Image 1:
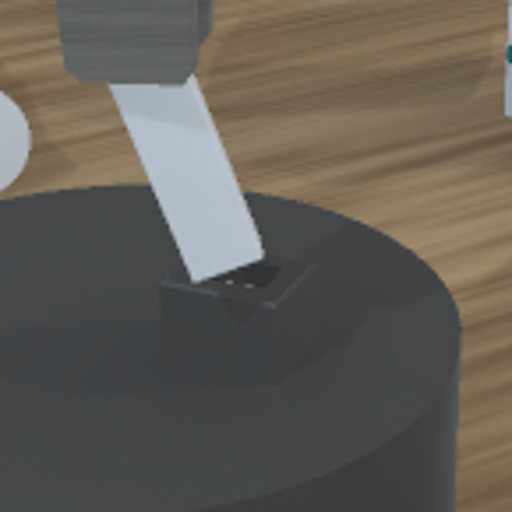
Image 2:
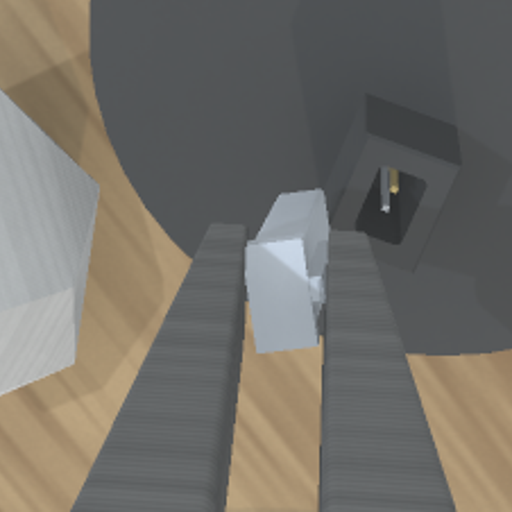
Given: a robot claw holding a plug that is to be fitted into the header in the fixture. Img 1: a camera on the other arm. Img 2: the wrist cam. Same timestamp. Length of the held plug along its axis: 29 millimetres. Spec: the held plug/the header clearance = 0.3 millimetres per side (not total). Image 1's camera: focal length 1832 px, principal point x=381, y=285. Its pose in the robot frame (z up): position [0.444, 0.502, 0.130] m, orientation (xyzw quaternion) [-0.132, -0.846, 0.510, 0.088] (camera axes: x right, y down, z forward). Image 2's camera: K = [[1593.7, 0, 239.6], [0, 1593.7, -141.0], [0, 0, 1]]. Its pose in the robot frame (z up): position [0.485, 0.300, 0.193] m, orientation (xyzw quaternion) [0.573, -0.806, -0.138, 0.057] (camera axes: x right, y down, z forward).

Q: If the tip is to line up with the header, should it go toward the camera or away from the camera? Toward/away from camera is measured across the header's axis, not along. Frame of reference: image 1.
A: Away
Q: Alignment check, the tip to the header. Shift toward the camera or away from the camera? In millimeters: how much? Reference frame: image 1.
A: 9.0 mm away
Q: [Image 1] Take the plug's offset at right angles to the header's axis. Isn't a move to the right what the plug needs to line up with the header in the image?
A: Yes
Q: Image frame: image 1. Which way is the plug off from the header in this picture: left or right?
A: left
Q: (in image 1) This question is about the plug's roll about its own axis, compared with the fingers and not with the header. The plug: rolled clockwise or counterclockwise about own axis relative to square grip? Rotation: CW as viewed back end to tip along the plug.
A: Counterclockwise
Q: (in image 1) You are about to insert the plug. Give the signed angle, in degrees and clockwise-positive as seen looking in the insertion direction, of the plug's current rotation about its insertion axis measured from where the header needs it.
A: -31°
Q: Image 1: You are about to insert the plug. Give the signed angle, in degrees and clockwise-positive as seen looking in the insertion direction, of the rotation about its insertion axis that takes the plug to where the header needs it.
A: +31°
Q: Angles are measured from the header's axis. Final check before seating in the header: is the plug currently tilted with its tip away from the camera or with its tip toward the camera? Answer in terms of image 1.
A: It is tilted with its tip 2° away from the camera.
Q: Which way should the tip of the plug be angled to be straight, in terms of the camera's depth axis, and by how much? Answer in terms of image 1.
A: Toward the camera, 2°
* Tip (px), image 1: x=227, y=261
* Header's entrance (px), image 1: x=238, y=271
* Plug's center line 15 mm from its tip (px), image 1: x=177, y=142
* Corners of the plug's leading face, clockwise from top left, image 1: x=190, y=263, x=260, y=239, x=264, y=259, x=193, y=285
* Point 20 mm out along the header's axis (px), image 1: x=234, y=107
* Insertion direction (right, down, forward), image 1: [-0.01, 0.89, 0.46]
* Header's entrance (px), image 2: x=390, y=205
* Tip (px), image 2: x=306, y=228
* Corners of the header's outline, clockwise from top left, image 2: x=380, y=164, x=429, y=181, x=399, y=247, x=351, y=229
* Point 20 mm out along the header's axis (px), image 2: x=395, y=307
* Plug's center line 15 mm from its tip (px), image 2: x=293, y=259
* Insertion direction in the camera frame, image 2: [0.07, -0.29, 0.96]
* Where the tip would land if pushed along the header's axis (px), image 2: x=307, y=201
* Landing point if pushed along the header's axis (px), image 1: x=228, y=309
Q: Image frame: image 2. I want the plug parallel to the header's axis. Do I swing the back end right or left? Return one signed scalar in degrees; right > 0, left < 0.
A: 3
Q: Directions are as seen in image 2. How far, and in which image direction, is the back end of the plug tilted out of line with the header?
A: 3° to the left
